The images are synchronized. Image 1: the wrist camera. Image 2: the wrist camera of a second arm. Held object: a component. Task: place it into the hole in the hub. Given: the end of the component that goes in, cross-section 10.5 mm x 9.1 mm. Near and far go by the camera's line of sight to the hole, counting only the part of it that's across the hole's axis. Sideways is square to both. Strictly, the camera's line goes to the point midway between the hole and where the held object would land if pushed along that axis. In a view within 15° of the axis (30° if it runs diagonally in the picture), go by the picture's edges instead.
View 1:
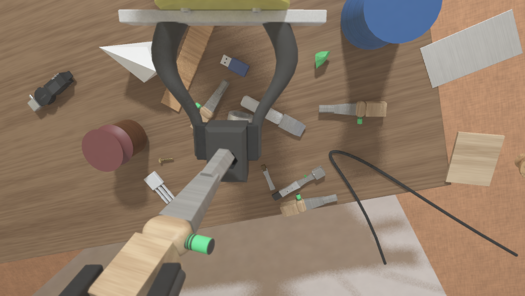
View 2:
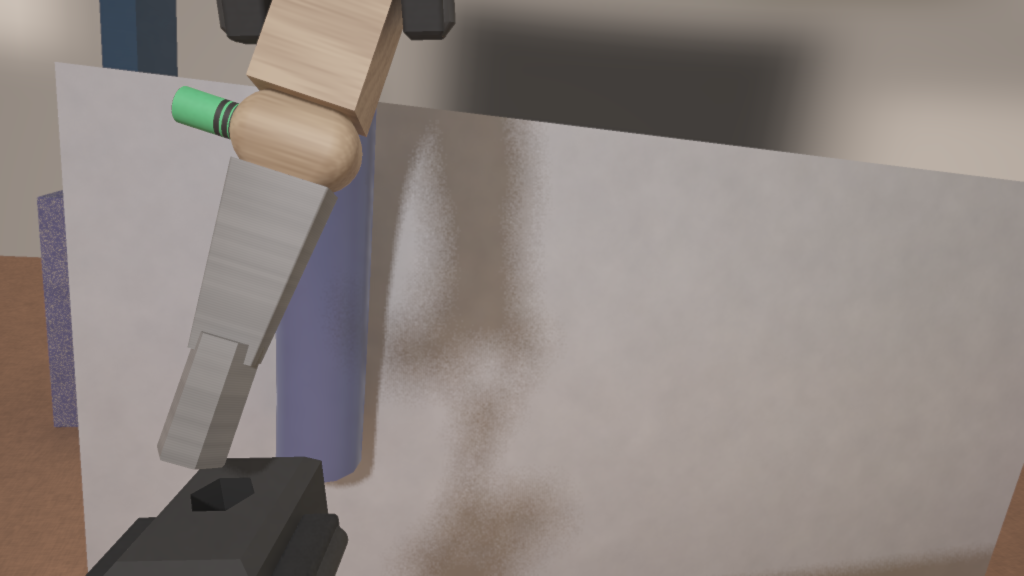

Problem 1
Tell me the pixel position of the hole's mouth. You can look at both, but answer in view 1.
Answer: [228, 160]
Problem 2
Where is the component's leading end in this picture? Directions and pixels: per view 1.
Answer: [225, 155]
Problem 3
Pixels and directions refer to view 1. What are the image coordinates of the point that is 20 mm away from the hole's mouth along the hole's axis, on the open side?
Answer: [222, 174]
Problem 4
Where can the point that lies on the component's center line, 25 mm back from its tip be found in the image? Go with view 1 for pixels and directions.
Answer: [202, 188]
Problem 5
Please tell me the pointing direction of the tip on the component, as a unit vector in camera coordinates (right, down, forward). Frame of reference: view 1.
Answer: [0.34, -0.58, 0.74]
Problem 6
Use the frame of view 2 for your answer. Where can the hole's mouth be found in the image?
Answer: [222, 493]
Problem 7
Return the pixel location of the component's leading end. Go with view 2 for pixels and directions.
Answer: [189, 458]
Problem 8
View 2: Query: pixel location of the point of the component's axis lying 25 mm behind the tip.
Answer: [243, 303]
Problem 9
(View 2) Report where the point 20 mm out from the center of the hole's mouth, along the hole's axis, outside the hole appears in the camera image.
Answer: [203, 384]
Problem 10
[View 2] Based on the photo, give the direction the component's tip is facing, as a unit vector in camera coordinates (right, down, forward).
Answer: [-0.29, 0.95, -0.08]
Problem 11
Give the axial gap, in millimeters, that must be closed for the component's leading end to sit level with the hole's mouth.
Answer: 10.6 mm
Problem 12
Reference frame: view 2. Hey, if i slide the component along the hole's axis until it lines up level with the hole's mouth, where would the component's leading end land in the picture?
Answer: [201, 517]
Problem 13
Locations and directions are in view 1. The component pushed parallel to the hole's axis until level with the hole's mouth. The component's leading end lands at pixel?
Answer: [228, 149]
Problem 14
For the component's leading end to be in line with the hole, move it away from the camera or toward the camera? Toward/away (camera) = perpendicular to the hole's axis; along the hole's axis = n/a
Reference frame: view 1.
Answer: away
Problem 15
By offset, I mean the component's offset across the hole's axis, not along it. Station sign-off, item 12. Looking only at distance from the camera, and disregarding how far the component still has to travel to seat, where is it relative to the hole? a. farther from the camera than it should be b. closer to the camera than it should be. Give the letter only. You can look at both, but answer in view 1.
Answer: b
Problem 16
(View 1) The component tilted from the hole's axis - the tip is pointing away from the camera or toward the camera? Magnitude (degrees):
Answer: toward, 26 deg
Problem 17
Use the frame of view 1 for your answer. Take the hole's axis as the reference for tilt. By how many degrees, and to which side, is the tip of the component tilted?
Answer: 9° to the right
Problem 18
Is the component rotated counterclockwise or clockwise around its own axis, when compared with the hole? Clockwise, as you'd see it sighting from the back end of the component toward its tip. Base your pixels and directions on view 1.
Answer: counterclockwise
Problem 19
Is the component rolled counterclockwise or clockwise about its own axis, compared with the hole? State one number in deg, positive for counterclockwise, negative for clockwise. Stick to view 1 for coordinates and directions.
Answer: 3
